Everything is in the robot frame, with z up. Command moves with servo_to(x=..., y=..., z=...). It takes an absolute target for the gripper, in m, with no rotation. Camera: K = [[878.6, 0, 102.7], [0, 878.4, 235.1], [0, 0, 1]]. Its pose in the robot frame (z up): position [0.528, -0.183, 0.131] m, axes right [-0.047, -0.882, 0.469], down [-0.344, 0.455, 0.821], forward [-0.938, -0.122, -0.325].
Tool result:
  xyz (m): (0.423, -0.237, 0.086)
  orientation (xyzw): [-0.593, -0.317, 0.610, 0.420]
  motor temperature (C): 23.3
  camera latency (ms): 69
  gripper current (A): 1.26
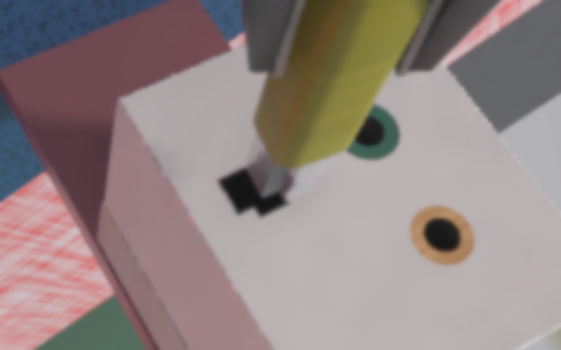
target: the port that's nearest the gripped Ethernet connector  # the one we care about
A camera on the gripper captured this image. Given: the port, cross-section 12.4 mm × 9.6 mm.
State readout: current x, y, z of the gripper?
(0.423, -0.237, 0.086)
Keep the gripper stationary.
servo_to(x=0.423, y=-0.237, z=0.086)
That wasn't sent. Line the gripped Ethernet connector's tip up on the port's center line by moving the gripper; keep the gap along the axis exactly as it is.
servo_to(x=0.423, y=-0.234, z=0.084)
